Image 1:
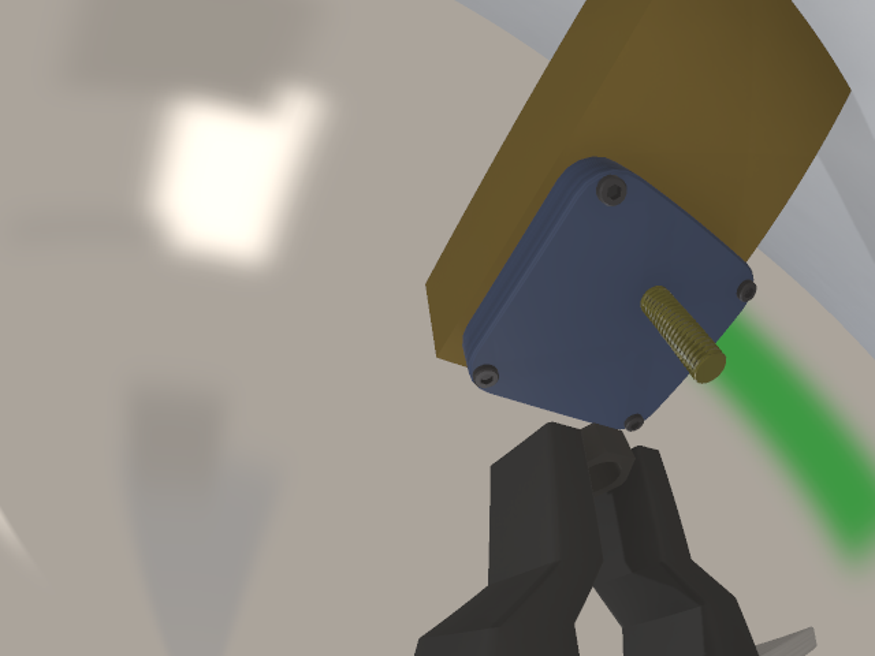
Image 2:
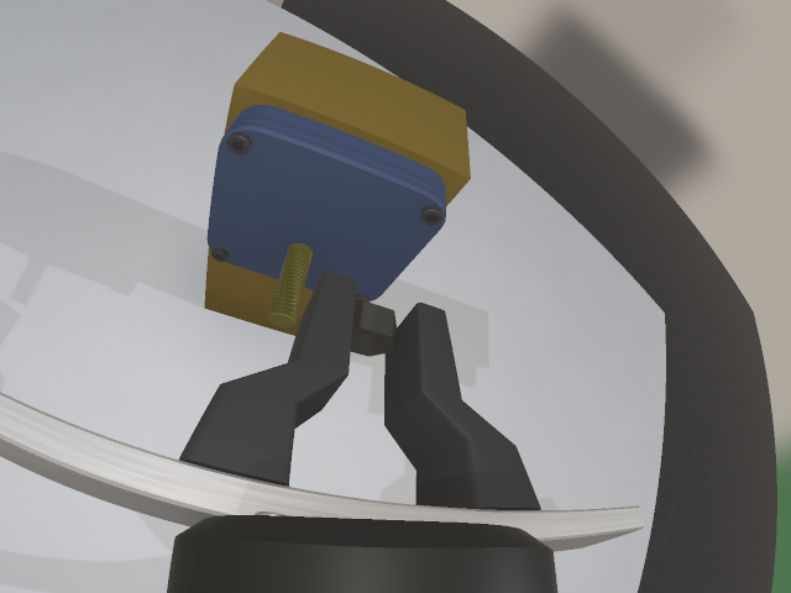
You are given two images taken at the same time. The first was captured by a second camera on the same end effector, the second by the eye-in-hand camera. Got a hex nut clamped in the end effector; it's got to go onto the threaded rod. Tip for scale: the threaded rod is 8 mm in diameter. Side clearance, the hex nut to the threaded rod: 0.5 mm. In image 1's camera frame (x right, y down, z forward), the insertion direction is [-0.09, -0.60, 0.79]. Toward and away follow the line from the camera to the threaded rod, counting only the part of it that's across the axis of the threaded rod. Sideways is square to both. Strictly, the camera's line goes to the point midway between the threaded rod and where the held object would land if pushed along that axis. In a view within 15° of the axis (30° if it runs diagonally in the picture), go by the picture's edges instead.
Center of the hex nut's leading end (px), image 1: (585, 448)
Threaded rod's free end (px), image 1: (711, 369)
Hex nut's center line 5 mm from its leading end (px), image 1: (594, 469)
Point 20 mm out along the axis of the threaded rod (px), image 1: (766, 447)
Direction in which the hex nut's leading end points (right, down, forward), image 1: [-0.09, -0.60, 0.79]
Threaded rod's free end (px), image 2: (281, 321)
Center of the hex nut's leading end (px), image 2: (368, 316)
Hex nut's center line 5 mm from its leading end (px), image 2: (365, 336)
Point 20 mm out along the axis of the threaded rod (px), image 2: (265, 389)
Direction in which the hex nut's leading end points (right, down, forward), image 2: [0.09, -0.86, 0.51]
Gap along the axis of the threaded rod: 3.9 mm
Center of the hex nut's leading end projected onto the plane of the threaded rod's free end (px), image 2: (370, 302)
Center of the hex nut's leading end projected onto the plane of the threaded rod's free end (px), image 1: (579, 432)
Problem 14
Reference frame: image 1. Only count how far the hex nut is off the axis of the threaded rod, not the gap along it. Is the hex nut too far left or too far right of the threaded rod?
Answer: left
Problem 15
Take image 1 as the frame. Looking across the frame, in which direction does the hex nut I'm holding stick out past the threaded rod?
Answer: To the left.
